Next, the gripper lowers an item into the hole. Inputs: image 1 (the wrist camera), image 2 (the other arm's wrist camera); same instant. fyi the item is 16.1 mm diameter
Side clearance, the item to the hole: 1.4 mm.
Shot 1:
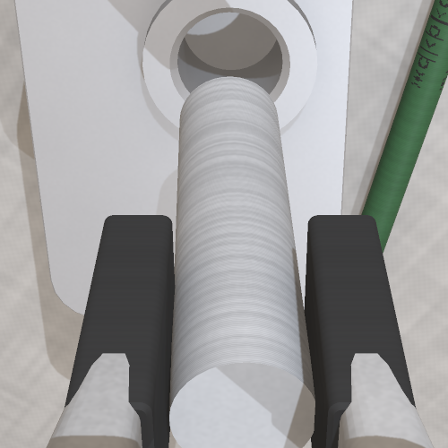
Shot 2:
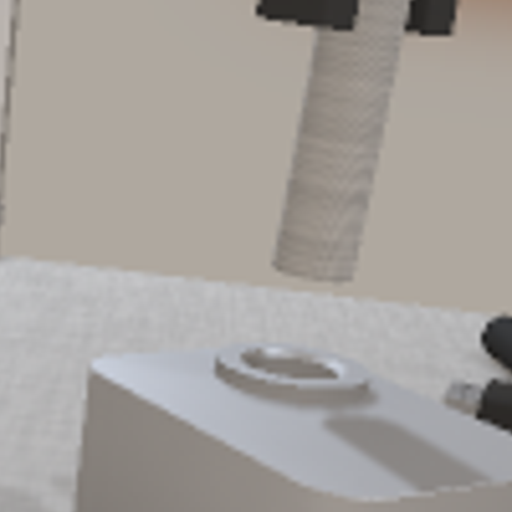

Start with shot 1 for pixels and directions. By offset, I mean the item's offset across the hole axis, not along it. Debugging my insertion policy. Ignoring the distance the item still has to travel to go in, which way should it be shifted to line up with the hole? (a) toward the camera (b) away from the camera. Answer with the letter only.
a
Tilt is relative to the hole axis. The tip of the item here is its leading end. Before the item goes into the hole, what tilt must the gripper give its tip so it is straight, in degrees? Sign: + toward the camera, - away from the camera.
-2°
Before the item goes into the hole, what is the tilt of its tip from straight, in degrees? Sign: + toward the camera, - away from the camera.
+2°
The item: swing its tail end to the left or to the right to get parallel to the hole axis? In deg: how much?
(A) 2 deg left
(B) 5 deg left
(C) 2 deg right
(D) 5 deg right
A
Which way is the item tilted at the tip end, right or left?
Left
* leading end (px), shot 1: (228, 121)
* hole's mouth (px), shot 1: (229, 65)
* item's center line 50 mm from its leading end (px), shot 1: (238, 311)
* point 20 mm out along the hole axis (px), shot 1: (228, 114)
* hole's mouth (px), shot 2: (293, 363)
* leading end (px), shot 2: (312, 271)
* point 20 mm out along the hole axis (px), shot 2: (307, 266)
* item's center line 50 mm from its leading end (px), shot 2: (363, 13)
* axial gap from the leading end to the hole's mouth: 19 mm
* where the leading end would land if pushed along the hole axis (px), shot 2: (297, 366)
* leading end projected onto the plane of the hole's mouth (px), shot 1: (229, 73)
